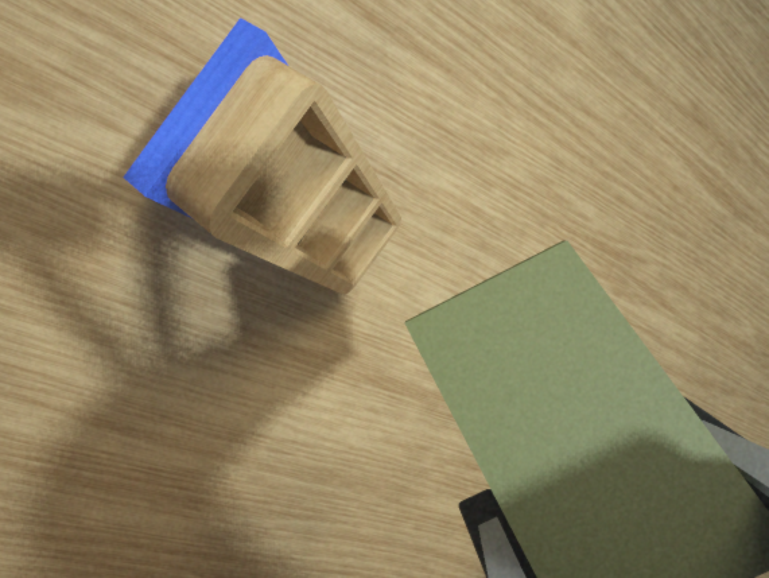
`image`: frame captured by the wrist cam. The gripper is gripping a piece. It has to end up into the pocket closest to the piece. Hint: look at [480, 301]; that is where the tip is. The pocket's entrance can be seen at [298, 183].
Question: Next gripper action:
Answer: Tilt the piece's back end 24 deg up in the image and 7 deg farther from the camera, pivoting on its tip. Roll it 7 deg counterclockwise, as seen from its back end. Move the piece 2.7 mm down in the image and 20.2 mm farther from the camera. Then guide it straight in.
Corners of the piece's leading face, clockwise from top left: [405, 320], [563, 240], [536, 286], [419, 345]
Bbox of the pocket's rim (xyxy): [234, 107, 349, 243]
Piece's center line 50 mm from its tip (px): [575, 457]
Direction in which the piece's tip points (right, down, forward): [-0.40, -0.82, 0.40]
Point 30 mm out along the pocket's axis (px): [351, 220]
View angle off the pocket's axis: 60 deg
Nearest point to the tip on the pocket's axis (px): [478, 310]
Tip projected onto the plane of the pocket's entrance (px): [281, 163]
